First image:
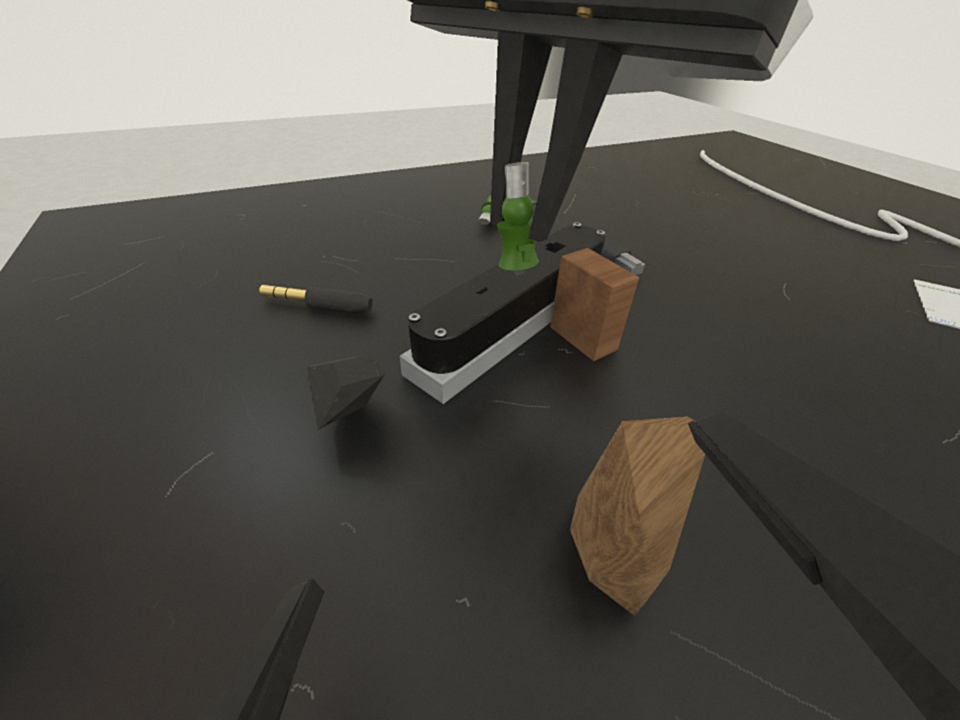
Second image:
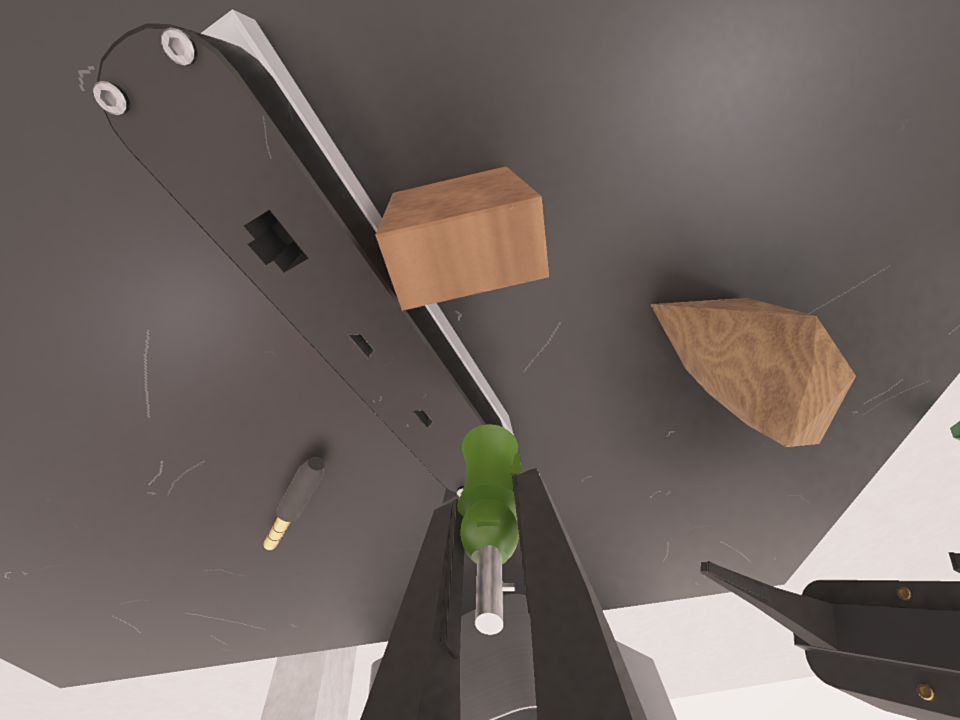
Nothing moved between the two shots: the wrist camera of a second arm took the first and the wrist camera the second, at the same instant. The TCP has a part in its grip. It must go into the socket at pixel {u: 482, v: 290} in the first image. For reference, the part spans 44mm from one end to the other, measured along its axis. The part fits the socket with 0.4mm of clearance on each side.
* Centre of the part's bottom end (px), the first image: [518, 274]
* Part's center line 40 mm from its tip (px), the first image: [517, 175]
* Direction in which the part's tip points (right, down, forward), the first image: [0.07, 0.82, 0.57]
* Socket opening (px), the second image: [424, 418]
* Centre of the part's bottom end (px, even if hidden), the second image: [490, 433]
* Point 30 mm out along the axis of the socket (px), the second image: [422, 501]
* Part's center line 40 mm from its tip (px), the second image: [489, 598]
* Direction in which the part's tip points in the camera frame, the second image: [0.02, -0.60, 0.80]
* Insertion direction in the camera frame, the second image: [-0.11, -0.56, 0.82]
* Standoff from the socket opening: 17 mm
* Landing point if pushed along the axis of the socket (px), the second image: [482, 392]
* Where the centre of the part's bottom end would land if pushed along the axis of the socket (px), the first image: [515, 307]
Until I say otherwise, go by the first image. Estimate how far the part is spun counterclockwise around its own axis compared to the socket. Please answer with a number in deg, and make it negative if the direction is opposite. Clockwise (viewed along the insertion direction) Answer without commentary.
-24.0
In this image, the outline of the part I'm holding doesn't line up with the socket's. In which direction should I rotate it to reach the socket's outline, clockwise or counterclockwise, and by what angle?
Counterclockwise, 24.0°.
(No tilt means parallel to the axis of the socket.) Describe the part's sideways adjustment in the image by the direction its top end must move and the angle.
Right, 5.6°
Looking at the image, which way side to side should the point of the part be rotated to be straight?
Left
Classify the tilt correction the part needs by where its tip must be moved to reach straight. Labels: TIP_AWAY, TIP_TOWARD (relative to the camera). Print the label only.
TIP_AWAY
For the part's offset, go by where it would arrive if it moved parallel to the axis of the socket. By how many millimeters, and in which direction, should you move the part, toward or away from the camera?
13 mm away from the camera
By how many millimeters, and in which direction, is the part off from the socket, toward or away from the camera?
13 mm toward the camera
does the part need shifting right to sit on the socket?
no
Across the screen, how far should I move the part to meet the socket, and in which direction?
16 mm to the left
